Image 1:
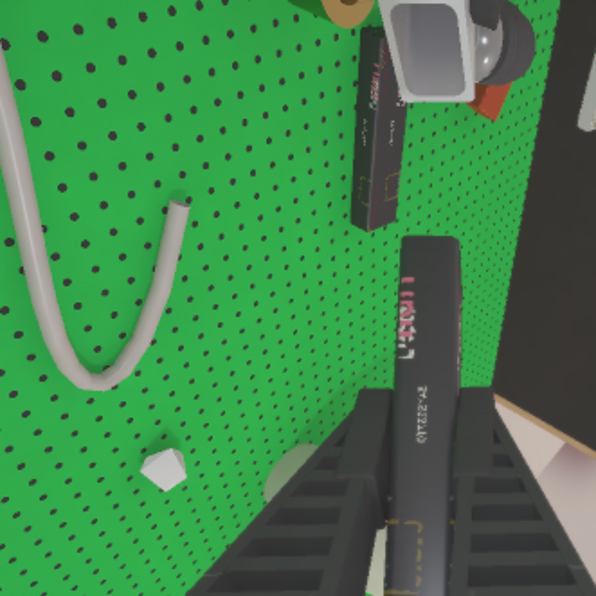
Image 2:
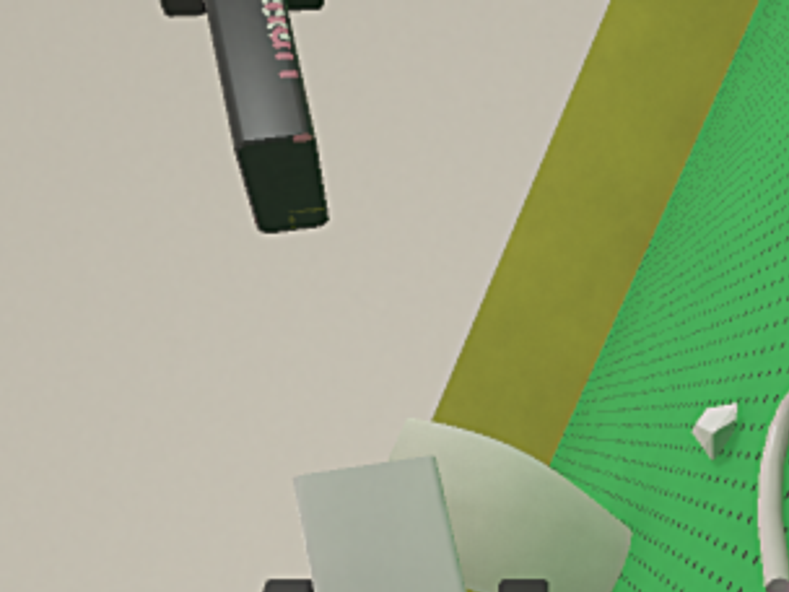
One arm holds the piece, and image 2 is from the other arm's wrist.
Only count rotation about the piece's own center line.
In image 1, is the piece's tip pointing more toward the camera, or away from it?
away
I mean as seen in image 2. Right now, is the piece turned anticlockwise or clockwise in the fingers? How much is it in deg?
anticlockwise, 3°
